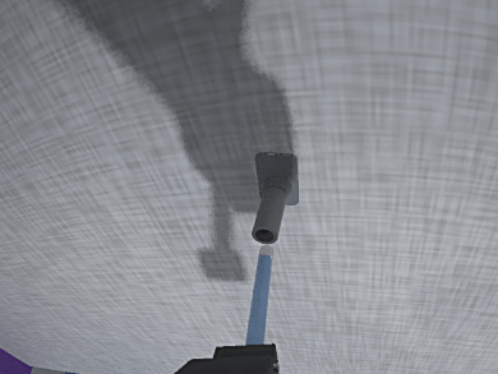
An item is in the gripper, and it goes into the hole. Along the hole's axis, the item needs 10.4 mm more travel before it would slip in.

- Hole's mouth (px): (264, 235)
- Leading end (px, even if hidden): (266, 250)
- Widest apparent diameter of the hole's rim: 19 px
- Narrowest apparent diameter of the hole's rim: 12 px
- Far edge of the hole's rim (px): (263, 241)
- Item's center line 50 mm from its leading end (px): (259, 306)
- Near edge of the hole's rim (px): (266, 229)
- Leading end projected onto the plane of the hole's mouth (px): (269, 236)
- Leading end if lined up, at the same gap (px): (261, 249)
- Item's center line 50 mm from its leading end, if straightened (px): (248, 327)
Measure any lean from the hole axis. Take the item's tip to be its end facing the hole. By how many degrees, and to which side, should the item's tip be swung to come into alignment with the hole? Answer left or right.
3 degrees, right
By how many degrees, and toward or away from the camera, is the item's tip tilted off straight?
21 degrees, away from the camera.
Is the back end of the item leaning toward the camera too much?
Yes
